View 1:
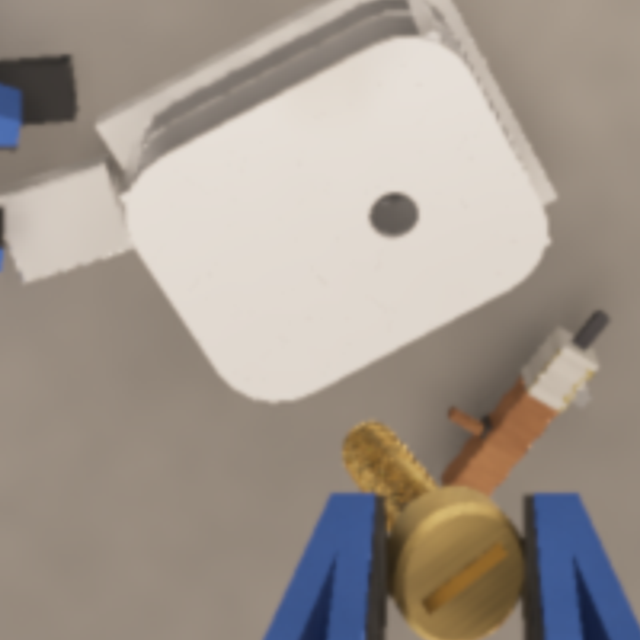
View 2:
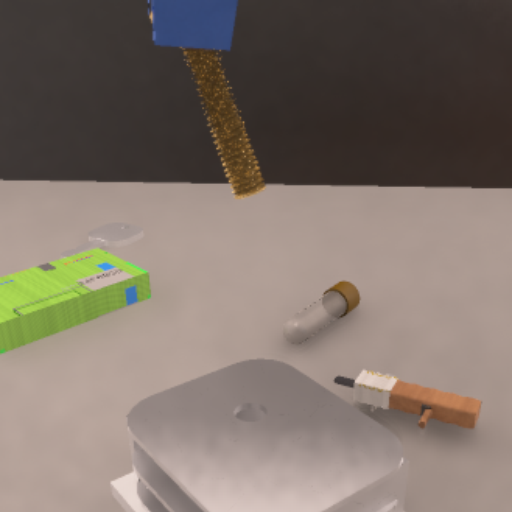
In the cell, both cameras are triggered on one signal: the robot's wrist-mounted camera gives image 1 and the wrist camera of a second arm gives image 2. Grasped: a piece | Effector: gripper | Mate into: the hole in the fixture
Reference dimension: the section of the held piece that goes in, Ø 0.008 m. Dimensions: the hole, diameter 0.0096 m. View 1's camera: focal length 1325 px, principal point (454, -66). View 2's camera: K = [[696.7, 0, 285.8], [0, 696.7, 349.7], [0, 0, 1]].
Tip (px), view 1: (368, 449)
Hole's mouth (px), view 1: (394, 215)
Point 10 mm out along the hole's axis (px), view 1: (399, 241)
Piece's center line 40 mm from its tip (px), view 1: (459, 570)
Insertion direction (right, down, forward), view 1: [-0.14, -0.26, 0.95]
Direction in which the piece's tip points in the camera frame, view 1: [-0.31, 0.04, 0.95]
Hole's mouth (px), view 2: (250, 412)
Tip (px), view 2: (250, 193)
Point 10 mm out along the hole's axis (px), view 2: (249, 383)
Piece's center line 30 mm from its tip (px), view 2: (203, 58)
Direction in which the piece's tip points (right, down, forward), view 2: [0.32, 0.87, 0.37]
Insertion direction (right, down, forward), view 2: [0.00, 0.87, 0.50]
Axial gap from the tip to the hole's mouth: 67.9 mm
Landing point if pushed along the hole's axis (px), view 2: (256, 432)
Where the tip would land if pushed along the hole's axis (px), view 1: (339, 218)
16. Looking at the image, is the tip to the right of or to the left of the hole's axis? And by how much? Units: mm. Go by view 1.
Left, 10.1 mm
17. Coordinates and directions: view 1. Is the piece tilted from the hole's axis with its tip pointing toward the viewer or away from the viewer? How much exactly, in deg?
Away, 16 degrees
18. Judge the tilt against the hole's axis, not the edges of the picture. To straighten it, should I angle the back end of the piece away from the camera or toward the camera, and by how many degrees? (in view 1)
Away from the camera, 16 degrees
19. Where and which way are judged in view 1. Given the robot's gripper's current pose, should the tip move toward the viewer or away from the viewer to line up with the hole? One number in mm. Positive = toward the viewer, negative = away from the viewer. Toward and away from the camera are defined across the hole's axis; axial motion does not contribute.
-1.4
